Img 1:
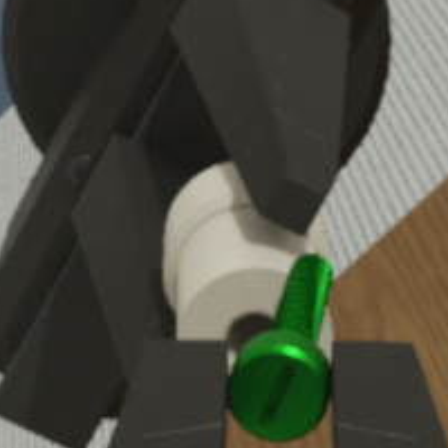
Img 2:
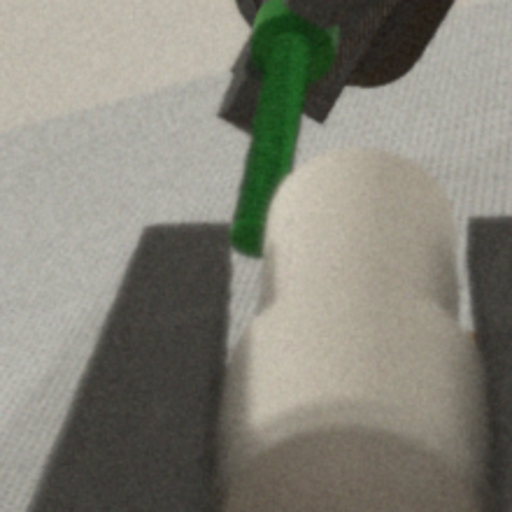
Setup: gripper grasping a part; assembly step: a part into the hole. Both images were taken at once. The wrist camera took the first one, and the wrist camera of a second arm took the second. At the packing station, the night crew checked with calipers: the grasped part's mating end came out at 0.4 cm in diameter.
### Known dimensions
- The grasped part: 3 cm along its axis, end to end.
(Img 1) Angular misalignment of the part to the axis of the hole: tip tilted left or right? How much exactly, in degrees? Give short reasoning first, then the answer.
Tip at [311, 273]
30 mm back along its center line: [277, 394]
If it were straight, that would be at [339, 398]
The difference has a component of 60.1 px left
At about 13.74 px/mm, that's 60.1 / 13.74 = 4.4 mm
Its tail end leans asin(4.4 / 30) = 8° that way, so its tip points right
Final answer: Right, 8°
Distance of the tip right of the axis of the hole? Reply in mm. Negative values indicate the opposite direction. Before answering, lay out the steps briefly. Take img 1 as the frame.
Tip at [311, 273], hole at [255, 342]
Gap along the axis ≈ 0.4 mm
Pushed straight in, it lands at [311, 271]
Its miss has a component of 66.4 px right
Scale that way ≈ 11.12 px/mm
Offset = 66.4 / 11.12 = 6.0 mm
Final answer: 6.0
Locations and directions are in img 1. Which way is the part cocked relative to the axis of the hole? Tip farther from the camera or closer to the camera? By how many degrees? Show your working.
Tip at [311, 273]
30 mm back along its center line: [277, 394]
If it were straight, that would be at [339, 398]
The difference has a component of 12.4 px closer to the camera
At about 12.74 px/mm, that's 12.4 / 12.74 = 1.0 mm
Its tail end leans asin(1.0 / 30) = 2° that way, so its tip points farther from the camera
Final answer: Farther, 2°
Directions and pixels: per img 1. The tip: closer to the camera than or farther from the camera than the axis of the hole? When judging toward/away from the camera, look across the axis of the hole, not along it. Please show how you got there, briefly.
Img 1: tip at [311, 273], hole at [255, 342]
Img 2: tip at [254, 241], hole at [361, 229]
Let g be the gap along the axis, d the offset away from img 1's camera, and s the offset to the right in img 1
s ≈ 6.0 mm
In img 1 it looks -5.6 mm out along the axis: 0.34 g + 0.94 d - 0.05 s = -5.6
In img 2 it looks -1.2 mm out along the axis: 0.52 g - 0.49 d - 0.7 s = -1.2
Solving: g = 0.3 mm, d = -5.8 mm
Final answer: Closer
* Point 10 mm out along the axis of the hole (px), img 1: [259, 382]
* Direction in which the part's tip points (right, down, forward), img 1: [0.07, -0.30, 0.95]
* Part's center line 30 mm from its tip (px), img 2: [296, 29]
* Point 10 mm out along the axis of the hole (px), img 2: [363, 165]
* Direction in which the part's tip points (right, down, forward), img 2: [-0.08, 0.60, -0.79]
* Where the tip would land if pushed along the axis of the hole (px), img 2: [253, 243]
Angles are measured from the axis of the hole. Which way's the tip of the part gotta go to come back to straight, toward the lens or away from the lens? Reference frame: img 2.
Toward
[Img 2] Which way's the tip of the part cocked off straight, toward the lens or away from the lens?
Away
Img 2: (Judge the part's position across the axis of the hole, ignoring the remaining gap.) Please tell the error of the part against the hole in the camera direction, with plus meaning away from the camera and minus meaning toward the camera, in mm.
+2.1 mm
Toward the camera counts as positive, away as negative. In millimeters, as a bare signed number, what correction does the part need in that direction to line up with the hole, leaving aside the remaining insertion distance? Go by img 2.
2.1
